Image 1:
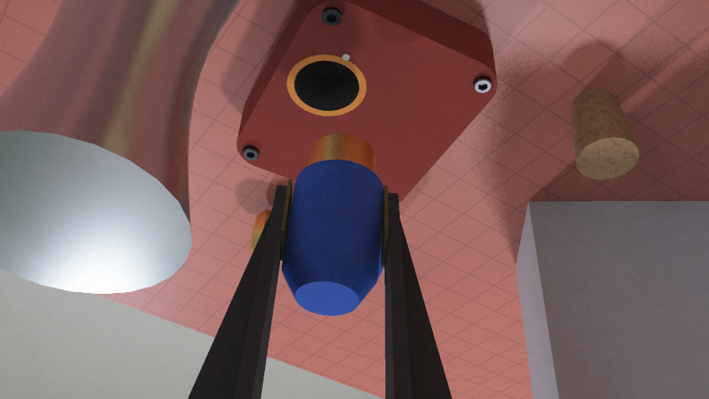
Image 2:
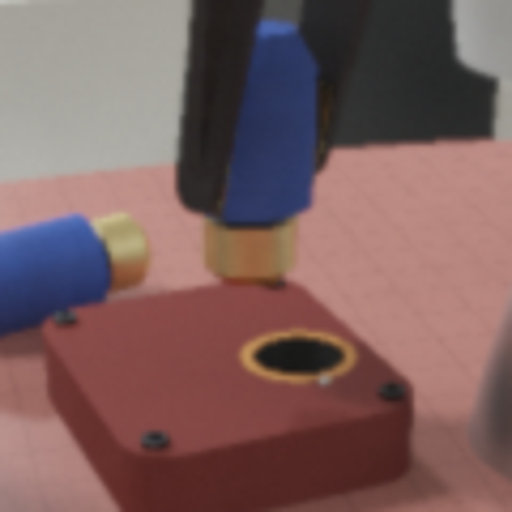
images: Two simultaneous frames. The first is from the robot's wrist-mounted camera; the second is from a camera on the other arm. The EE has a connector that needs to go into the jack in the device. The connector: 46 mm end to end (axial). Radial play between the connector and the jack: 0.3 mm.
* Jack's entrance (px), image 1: (326, 86)
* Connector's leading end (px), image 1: (344, 149)
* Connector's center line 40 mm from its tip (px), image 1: (329, 275)
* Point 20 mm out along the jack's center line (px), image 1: (321, 137)
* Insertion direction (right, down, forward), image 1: [0.04, -0.76, 0.65]
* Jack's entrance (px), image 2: (298, 355)
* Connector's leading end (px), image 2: (250, 275)
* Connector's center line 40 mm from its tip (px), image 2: (252, 63)
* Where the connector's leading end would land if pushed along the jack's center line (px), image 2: (250, 354)
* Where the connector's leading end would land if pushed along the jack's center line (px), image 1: (346, 107)

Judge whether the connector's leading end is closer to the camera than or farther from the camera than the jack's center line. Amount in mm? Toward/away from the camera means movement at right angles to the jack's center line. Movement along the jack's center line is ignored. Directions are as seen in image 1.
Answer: Farther, 7.1 mm

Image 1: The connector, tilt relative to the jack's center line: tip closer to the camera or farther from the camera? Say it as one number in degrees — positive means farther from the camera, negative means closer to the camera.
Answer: -2.1

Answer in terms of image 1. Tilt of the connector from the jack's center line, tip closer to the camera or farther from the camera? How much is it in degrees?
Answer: Closer, 2.1 degrees

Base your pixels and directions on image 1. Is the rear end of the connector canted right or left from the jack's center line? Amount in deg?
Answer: Left, 2.0 degrees

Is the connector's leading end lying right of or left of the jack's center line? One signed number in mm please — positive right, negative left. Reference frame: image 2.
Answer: -9.2

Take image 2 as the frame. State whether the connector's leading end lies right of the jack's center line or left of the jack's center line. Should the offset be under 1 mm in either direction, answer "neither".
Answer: Left
